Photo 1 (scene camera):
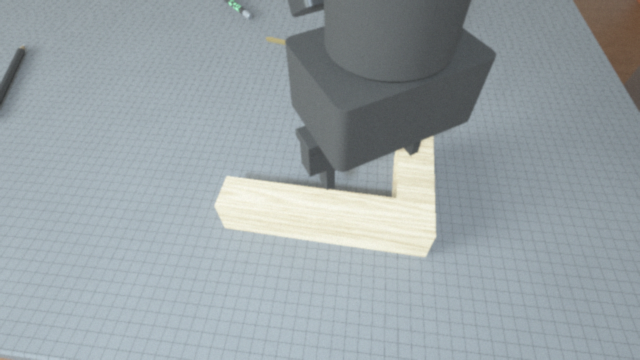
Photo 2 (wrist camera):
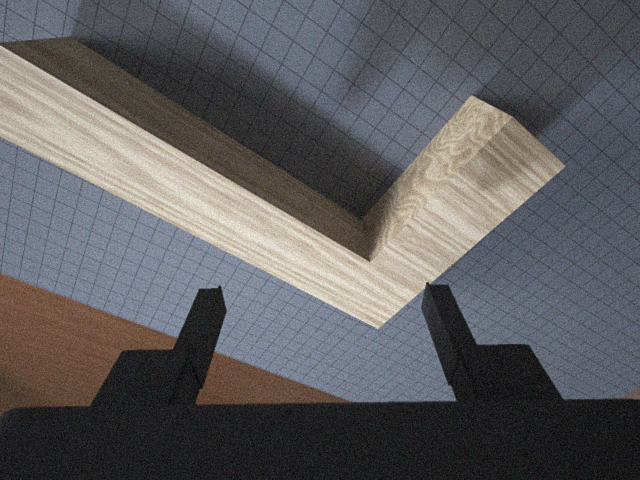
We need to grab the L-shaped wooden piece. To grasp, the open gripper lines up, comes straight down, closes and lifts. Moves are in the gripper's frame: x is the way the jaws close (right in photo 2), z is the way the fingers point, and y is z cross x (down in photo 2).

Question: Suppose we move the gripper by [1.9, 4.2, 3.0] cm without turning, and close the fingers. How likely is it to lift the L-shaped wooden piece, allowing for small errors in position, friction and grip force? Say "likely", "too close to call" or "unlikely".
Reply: unlikely
